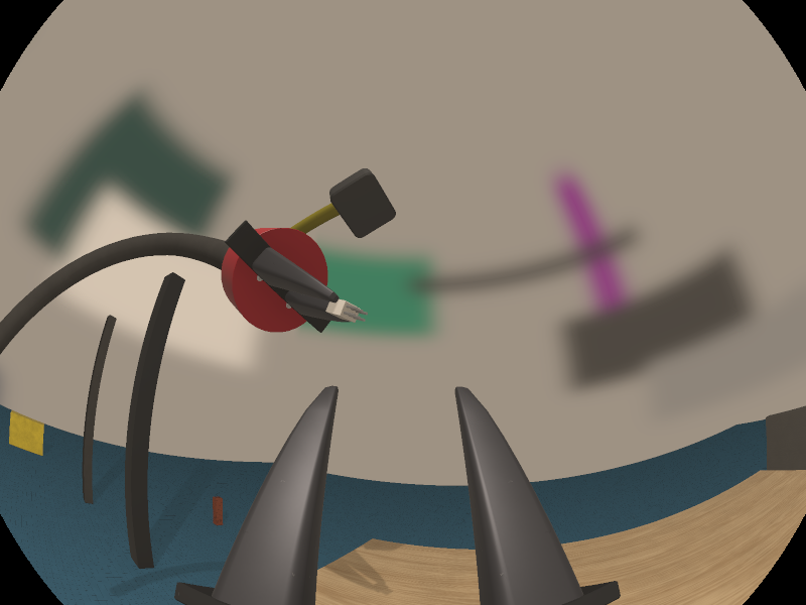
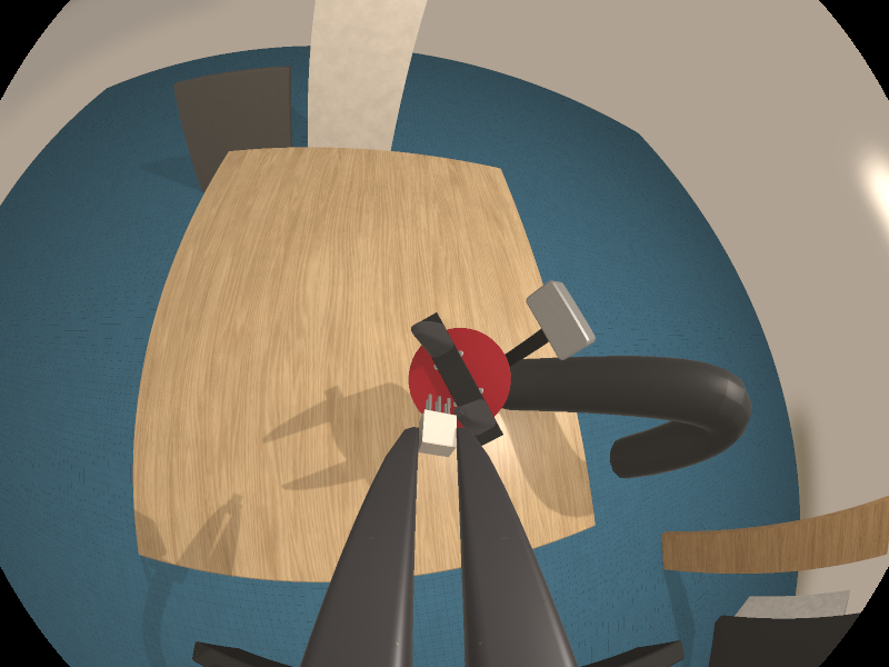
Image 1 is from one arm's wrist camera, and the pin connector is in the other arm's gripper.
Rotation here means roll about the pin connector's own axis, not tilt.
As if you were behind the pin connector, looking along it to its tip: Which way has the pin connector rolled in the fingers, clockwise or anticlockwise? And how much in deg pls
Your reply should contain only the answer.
Clockwise, 16°
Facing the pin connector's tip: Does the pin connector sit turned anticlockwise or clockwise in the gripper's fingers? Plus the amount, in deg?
Anticlockwise, 16°
